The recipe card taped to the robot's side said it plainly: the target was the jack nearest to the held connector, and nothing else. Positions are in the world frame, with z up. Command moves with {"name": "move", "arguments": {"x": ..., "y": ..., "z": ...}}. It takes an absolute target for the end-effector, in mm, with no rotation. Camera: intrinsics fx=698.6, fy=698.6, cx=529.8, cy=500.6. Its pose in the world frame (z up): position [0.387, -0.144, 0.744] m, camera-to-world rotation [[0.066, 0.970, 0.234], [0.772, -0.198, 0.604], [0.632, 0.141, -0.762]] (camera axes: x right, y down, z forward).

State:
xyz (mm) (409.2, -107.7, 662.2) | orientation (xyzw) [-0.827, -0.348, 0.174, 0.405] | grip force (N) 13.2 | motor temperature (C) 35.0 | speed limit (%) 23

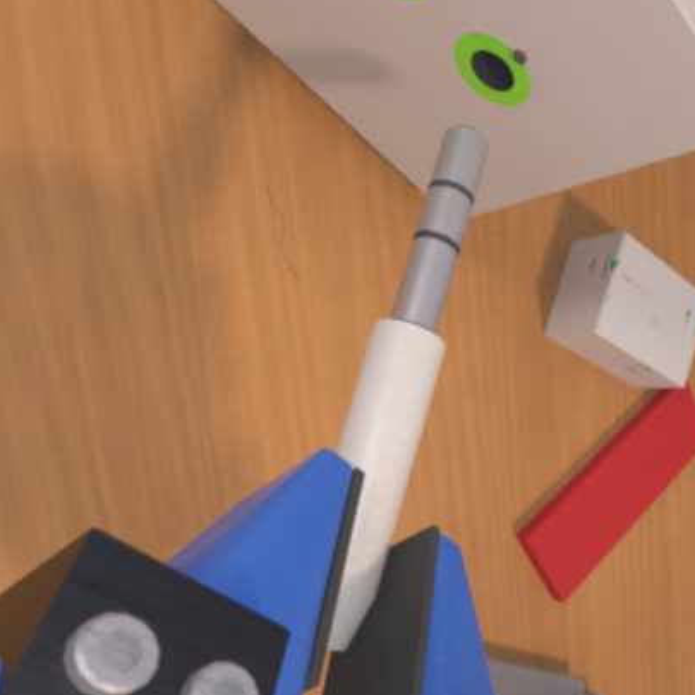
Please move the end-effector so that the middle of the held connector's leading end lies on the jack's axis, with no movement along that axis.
{"name": "move", "arguments": {"x": 408.4, "y": -108.7, "z": 662.1}}
